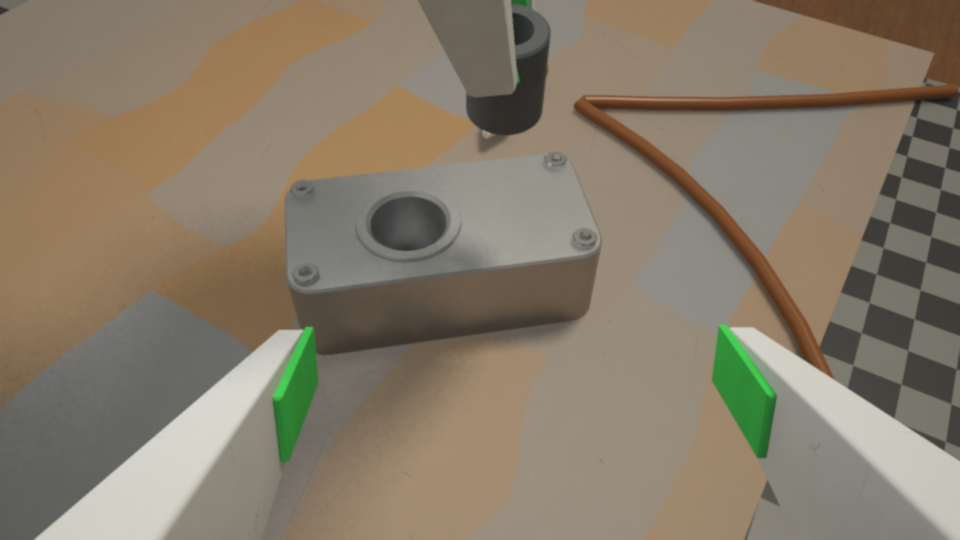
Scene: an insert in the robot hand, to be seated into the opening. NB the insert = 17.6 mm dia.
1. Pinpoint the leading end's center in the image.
(504, 107)

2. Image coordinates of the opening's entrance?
(408, 219)

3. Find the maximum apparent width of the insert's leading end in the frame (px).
76

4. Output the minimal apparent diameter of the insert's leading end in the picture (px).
54

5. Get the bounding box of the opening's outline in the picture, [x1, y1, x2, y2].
[369, 193, 446, 247]

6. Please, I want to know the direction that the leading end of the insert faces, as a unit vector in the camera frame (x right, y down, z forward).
[-0.01, 0.56, 0.83]

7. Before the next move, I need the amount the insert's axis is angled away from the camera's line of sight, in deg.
46

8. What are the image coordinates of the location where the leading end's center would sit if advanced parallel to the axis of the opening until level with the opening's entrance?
(498, 236)

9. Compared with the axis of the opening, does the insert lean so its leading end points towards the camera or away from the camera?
Away

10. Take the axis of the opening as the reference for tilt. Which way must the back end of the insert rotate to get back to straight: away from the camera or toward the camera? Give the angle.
Away from the camera, 7°

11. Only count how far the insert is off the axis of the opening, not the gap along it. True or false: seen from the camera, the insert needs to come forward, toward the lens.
False

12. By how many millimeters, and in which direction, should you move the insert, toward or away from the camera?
7 mm away from the camera

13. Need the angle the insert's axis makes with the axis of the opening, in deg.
7
